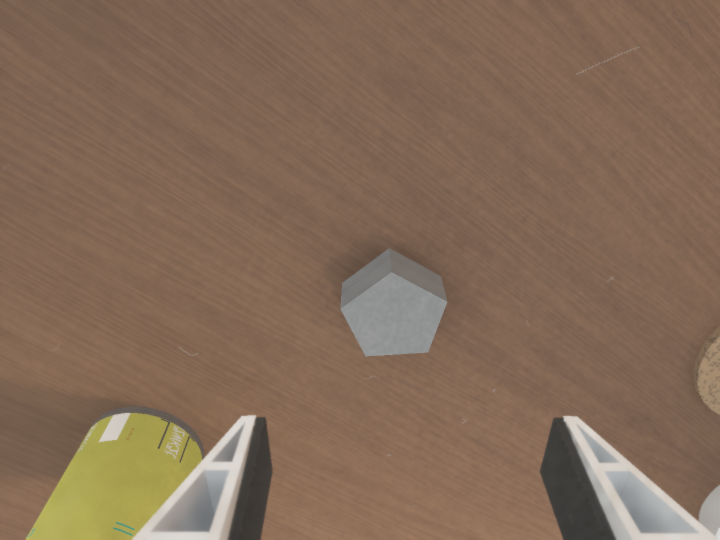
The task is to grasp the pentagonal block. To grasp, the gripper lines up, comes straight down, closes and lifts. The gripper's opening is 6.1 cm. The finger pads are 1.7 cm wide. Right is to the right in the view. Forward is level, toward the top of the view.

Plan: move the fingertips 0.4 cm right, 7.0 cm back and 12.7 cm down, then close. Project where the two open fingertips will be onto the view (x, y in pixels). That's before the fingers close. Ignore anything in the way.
[329, 339] and [452, 339]

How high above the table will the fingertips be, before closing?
0.4 cm

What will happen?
It's held firmly, and lifts cleanly.

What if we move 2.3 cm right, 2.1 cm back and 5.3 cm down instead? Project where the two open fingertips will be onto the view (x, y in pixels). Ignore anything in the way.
[370, 359] and [556, 359]
